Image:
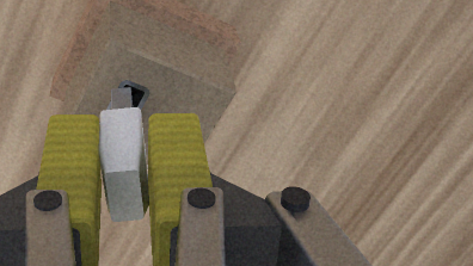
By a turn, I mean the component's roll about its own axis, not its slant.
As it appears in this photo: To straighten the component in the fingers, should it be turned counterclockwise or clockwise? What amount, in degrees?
Clockwise, 6 degrees
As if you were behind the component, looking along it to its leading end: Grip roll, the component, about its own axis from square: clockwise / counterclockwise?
Counterclockwise
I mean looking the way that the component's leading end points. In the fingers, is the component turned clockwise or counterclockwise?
Counterclockwise
